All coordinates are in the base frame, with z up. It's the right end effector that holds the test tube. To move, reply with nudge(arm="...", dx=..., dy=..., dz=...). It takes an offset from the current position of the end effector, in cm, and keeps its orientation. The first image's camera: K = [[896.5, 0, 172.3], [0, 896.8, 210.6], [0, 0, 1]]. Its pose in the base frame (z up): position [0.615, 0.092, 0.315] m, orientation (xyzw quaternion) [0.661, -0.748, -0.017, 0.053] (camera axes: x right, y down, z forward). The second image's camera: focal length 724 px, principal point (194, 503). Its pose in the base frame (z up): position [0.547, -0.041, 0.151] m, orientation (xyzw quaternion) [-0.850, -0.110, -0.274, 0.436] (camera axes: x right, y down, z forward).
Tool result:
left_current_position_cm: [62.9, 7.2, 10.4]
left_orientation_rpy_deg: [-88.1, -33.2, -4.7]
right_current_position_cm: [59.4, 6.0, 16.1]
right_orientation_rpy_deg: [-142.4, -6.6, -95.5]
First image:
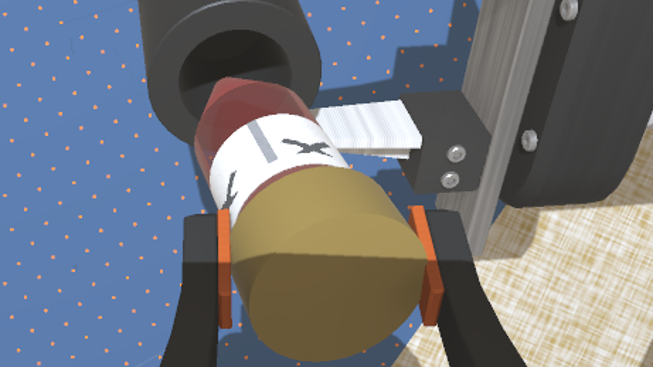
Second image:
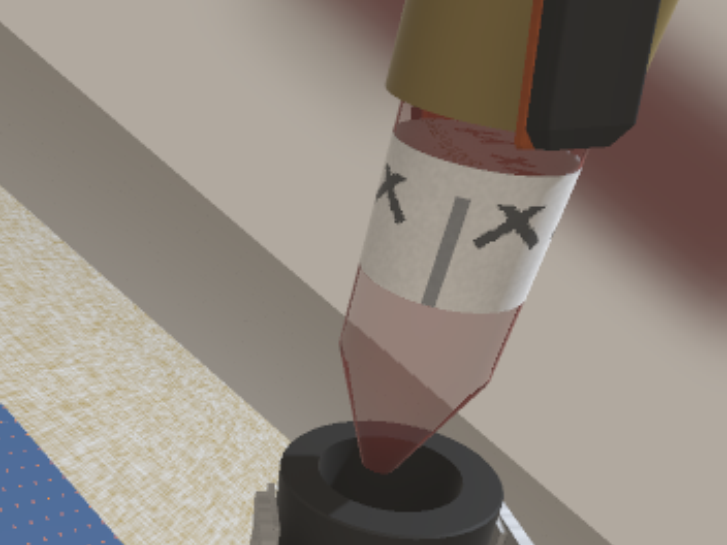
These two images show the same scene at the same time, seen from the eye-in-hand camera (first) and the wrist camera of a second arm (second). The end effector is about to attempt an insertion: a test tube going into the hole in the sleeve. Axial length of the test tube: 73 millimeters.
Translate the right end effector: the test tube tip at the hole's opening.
nudge(arm="right", dx=0.2, dy=-0.2, dz=0.0)
